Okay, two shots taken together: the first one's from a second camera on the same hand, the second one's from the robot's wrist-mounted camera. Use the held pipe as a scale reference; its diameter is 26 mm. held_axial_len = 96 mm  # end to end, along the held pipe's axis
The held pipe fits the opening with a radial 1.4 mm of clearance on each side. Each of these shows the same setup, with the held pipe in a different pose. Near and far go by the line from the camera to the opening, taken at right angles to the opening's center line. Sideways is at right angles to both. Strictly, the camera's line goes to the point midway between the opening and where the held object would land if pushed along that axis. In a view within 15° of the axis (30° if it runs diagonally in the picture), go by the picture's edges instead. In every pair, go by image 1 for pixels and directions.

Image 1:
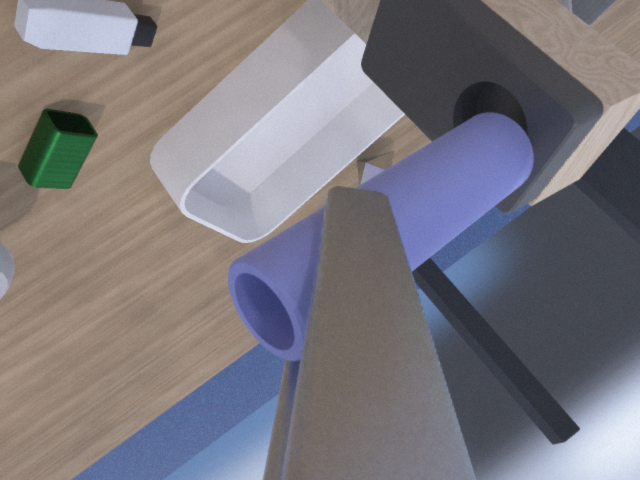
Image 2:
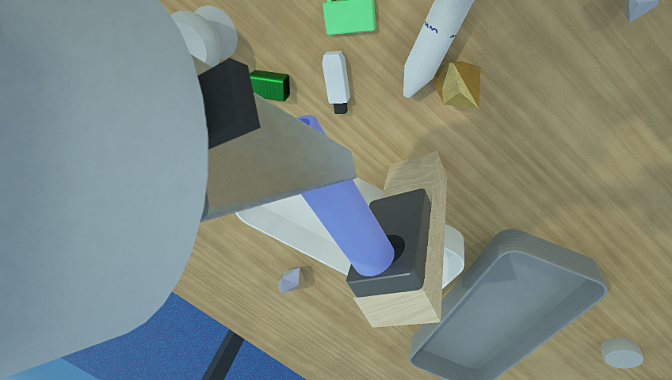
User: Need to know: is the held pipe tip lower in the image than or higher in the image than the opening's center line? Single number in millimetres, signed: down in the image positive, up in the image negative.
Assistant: 8.0

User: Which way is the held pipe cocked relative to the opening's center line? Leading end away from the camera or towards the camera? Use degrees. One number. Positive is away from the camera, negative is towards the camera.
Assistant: 5.9

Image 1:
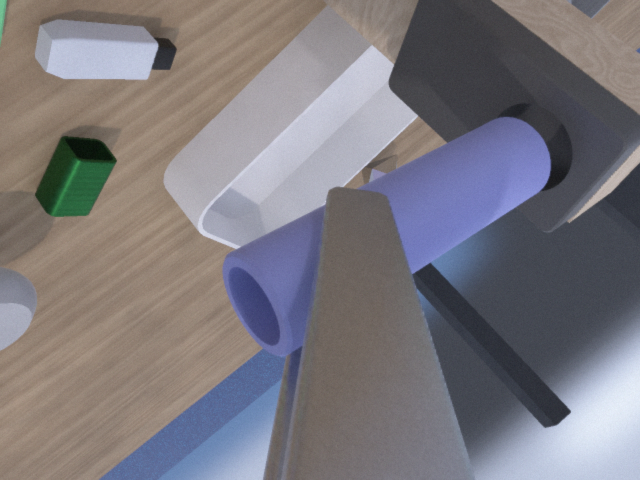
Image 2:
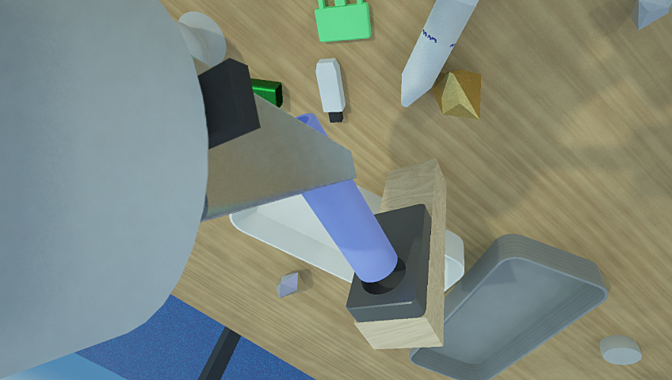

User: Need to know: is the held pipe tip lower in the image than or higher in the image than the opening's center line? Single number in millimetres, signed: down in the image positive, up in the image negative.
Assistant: 0.0

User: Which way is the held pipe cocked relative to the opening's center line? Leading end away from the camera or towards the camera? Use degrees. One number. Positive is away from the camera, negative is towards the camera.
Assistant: 0.0

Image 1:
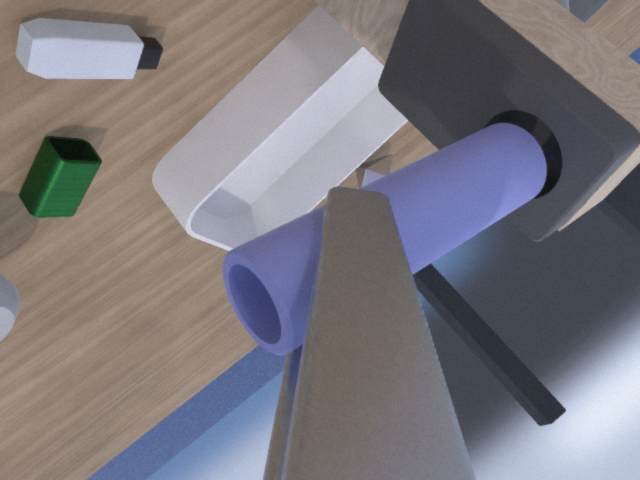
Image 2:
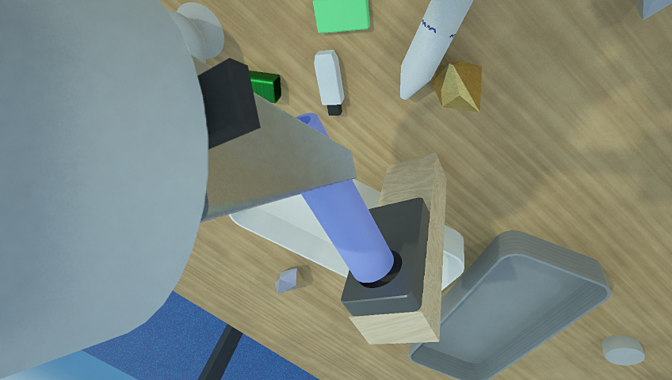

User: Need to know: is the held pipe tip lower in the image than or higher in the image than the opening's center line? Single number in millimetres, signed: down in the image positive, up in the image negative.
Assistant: 0.5

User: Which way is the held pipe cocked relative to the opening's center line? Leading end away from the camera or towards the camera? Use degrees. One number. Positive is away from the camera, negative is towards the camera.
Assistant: 2.0

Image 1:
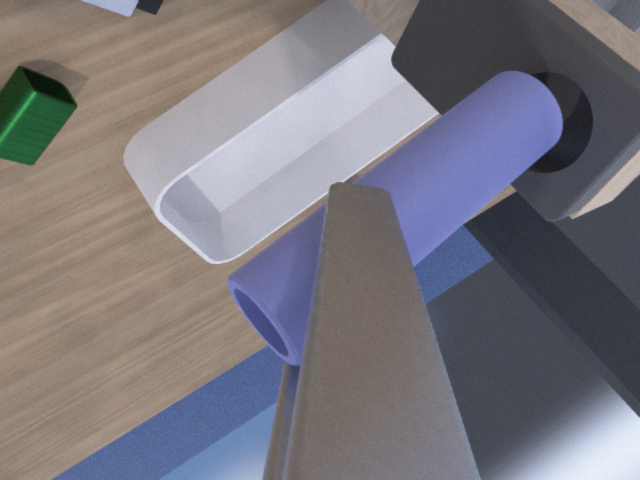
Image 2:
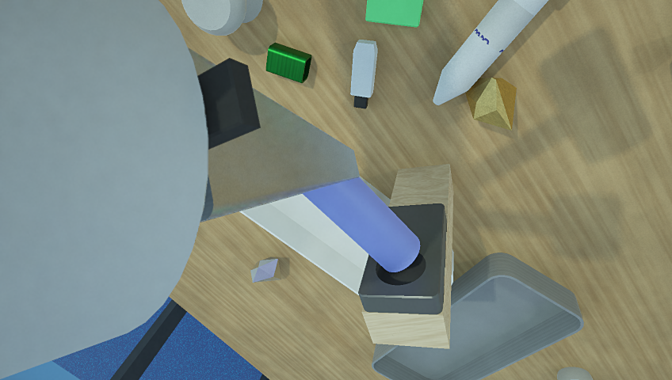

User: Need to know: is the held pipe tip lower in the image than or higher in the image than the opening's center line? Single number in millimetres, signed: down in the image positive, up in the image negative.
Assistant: -4.3

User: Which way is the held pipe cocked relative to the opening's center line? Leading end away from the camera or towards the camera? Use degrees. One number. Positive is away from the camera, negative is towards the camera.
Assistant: -13.3

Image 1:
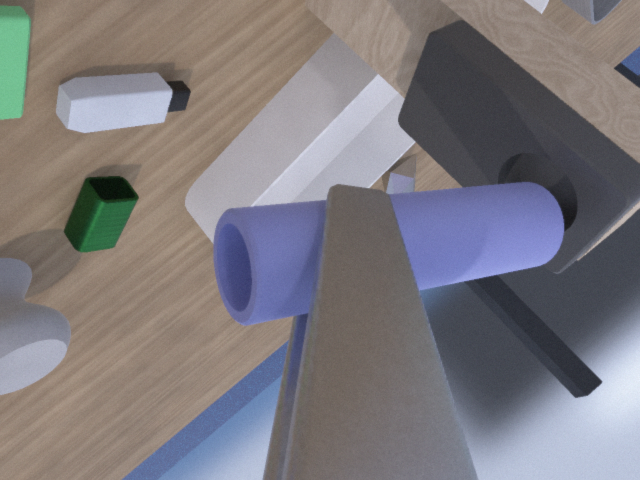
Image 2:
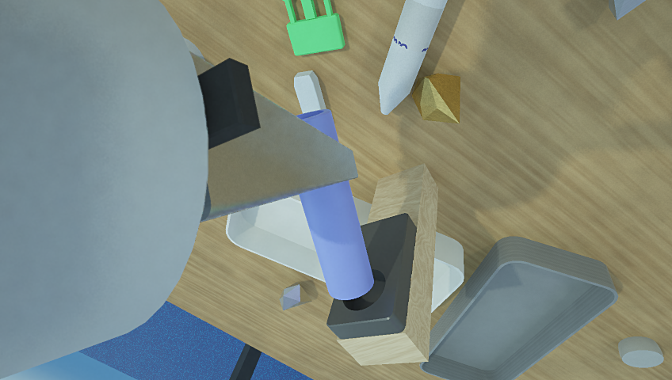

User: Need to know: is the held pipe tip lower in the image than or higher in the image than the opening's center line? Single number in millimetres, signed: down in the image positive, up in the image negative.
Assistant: 5.8

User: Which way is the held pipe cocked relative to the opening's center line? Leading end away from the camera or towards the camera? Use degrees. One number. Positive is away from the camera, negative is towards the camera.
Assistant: 10.4
